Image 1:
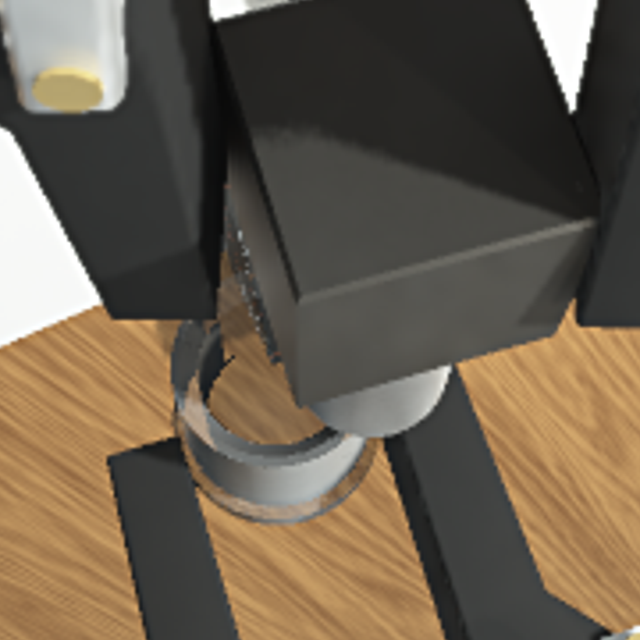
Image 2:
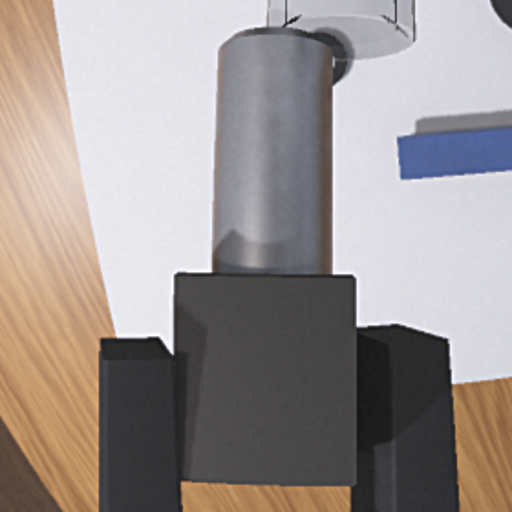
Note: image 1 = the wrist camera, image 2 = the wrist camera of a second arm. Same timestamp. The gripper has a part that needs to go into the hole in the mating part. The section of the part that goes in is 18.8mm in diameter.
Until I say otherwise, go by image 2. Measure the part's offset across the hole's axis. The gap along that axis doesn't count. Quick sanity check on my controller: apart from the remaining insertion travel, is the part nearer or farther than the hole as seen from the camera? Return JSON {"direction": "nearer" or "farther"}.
{"direction": "nearer"}
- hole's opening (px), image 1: (274, 364)
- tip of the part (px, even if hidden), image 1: (368, 365)
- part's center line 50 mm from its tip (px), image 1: (393, 203)
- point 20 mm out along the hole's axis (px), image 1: (272, 311)
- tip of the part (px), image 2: (275, 41)
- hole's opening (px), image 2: (340, 39)
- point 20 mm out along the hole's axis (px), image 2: (340, 156)
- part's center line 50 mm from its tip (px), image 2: (271, 353)
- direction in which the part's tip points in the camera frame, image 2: [0.00, -0.97, 0.26]
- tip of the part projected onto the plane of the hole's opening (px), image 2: (276, 32)
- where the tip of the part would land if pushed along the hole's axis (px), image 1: (368, 369)
